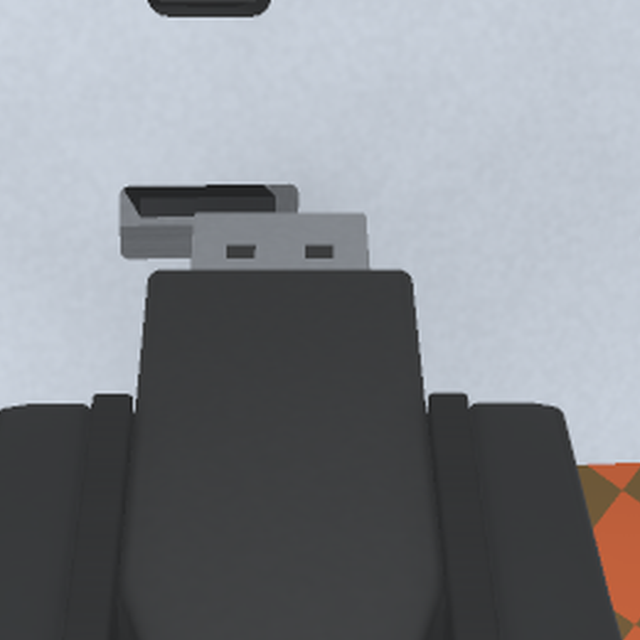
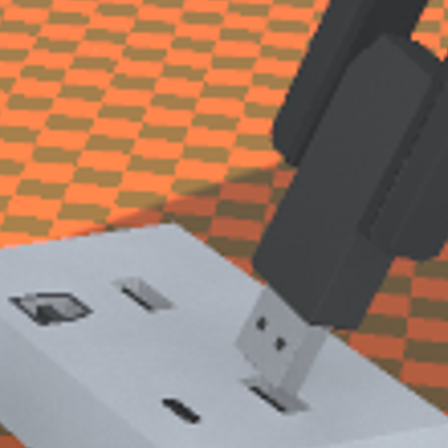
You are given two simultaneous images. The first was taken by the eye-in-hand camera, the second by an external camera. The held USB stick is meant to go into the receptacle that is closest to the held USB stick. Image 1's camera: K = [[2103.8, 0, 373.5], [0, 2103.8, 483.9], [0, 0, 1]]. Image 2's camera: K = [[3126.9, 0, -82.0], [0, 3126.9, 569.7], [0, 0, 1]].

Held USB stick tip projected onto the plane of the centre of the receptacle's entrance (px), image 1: [275, 234]
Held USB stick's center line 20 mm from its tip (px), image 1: [280, 396]
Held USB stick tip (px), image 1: [280, 239]
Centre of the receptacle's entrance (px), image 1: [209, 221]
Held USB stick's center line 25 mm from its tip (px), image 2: [342, 220]
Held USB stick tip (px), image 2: [265, 369]
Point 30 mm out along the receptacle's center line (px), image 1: [286, 322]
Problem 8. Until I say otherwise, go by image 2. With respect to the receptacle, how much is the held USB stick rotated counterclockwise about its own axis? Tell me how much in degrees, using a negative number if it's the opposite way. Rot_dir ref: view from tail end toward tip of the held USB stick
2
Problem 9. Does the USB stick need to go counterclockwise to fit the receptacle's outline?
No
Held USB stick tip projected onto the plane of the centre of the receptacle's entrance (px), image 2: [264, 380]
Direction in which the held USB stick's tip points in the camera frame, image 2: [-0.38, 0.81, 0.45]
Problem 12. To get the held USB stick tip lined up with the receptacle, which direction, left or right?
Right
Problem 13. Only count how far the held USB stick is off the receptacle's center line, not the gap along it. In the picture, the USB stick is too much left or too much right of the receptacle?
Too much left
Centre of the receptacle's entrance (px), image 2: [275, 394]
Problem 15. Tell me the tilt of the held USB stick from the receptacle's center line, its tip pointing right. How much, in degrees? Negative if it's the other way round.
-20
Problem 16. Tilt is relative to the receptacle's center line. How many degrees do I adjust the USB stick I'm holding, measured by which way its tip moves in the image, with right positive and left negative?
20°
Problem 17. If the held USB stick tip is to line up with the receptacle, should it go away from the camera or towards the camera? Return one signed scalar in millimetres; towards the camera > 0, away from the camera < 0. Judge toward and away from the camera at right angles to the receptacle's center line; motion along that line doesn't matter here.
4.5
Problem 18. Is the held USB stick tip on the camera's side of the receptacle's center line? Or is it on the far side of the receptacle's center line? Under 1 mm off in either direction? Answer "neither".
Far side
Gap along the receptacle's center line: 1.7 mm
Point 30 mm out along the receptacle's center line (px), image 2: [296, 197]
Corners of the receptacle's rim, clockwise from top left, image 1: [119, 186], [298, 183], [297, 255], [120, 259]
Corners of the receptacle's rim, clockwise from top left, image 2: [237, 379], [267, 374], [314, 409], [283, 414]
